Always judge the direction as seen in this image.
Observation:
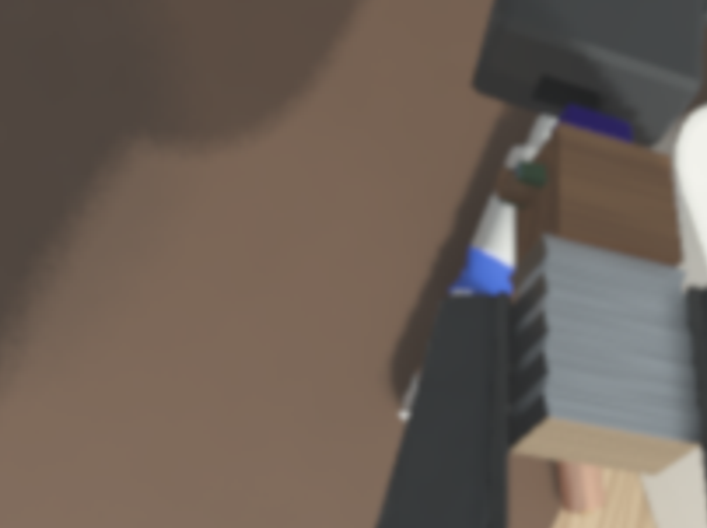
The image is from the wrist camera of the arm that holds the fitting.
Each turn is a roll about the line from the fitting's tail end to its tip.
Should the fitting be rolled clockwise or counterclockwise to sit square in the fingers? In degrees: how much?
Counterclockwise, 28°

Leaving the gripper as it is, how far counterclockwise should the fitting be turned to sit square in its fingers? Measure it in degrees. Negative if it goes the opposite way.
28

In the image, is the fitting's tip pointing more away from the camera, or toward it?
Away
